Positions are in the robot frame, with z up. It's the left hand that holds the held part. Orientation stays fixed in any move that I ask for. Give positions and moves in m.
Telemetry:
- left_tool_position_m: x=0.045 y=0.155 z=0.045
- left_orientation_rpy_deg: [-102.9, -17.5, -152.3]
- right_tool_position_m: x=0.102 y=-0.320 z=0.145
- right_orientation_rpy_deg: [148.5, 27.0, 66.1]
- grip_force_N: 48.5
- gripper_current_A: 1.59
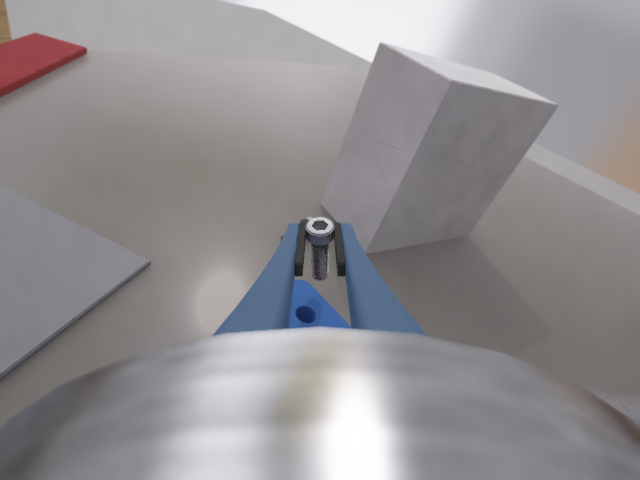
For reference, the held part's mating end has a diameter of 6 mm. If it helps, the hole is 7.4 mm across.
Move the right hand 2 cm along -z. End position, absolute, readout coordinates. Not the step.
x=0.102 y=-0.320 z=0.125
